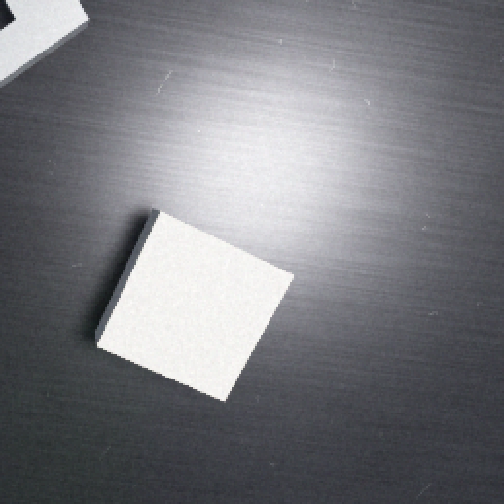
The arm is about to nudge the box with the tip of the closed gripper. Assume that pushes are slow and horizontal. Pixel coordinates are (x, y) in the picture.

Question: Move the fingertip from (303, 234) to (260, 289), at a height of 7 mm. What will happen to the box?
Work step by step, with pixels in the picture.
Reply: In the picture, it goes mostly down.
The center of mass is at (189, 305).
The push's line passes right of the center of mass.
Pushing down, right of the center of mass, turns it clockwise.
Answer: It slides, and turns clockwise by about 20° (seen from above).
